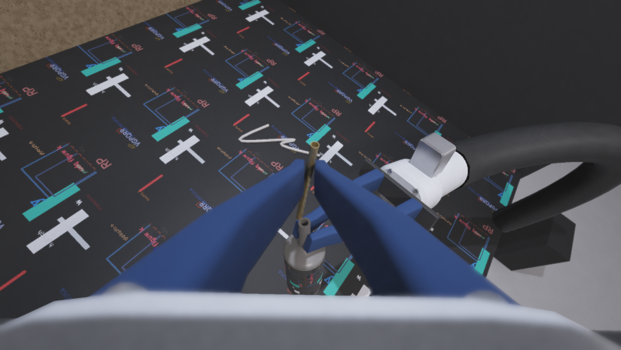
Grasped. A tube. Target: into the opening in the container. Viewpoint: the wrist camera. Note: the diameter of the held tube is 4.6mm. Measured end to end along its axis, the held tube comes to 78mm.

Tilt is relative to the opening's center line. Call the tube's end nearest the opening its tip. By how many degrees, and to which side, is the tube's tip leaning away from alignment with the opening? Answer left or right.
7 degrees, left
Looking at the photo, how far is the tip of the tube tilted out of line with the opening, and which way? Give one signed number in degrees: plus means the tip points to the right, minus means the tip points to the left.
-7°
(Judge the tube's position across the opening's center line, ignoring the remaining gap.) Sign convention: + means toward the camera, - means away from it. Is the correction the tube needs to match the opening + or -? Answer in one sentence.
The correction is +.
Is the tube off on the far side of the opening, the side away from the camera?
Yes
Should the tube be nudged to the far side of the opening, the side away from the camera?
No
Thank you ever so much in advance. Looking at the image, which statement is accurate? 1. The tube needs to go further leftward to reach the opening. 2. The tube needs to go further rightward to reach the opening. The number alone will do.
2
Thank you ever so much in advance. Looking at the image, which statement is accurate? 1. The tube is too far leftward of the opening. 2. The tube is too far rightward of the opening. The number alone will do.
1
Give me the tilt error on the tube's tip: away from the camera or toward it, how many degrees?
Away from the camera, 7°
